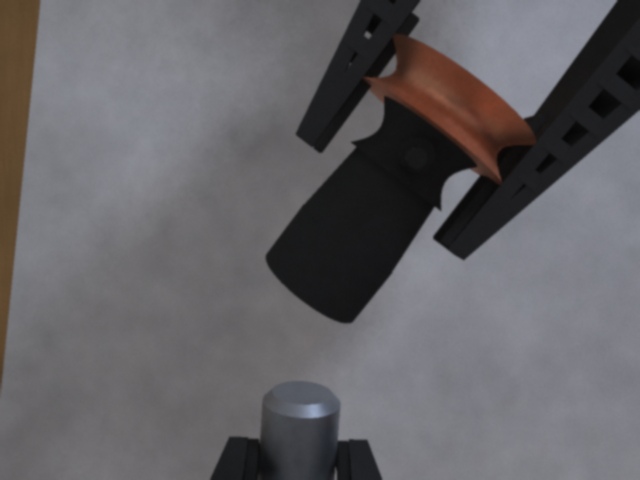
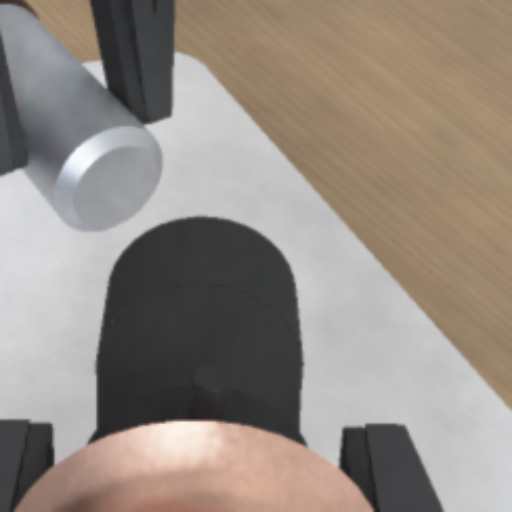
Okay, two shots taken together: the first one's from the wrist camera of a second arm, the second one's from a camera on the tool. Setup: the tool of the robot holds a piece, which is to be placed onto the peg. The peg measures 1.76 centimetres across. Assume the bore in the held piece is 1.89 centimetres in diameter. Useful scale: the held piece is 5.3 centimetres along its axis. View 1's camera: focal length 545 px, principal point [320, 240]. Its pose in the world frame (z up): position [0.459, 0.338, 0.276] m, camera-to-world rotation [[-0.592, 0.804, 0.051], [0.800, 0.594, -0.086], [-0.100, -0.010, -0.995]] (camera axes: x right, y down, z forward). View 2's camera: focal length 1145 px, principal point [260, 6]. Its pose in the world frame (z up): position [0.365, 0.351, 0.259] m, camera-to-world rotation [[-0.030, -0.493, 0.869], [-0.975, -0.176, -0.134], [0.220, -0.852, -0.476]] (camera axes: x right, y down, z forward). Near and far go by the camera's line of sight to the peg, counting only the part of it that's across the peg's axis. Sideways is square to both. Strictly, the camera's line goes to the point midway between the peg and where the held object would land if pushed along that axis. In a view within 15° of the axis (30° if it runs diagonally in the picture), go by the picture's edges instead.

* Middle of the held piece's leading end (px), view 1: [309, 287]
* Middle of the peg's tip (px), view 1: [302, 392]
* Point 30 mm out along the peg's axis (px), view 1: [311, 260]
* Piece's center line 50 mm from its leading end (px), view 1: [453, 102]
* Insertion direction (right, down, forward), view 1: [-0.07, 0.99, 0.11]
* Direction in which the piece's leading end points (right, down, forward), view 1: [-0.60, 0.78, 0.17]
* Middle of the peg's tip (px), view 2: [116, 187]
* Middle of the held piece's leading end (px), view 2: [202, 296]
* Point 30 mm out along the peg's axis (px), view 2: [230, 315]
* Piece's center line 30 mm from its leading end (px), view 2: [197, 472]
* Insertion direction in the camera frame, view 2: [-0.56, -0.41, 0.72]
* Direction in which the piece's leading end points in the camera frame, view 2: [-0.03, -0.38, 0.92]
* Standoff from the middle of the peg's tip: 23.4 mm
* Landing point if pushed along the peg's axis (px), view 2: [116, 199]
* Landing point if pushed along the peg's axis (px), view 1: [302, 388]
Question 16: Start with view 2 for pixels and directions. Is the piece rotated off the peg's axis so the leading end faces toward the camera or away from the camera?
Away
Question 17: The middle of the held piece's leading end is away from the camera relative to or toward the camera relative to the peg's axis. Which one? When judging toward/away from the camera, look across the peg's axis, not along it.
Away
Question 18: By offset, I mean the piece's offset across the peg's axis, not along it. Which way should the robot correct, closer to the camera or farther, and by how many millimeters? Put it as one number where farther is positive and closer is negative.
-1.8 mm
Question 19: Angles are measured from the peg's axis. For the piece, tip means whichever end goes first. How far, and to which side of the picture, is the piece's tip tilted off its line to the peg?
24° to the right
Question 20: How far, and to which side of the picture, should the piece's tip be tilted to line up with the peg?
24° to the left
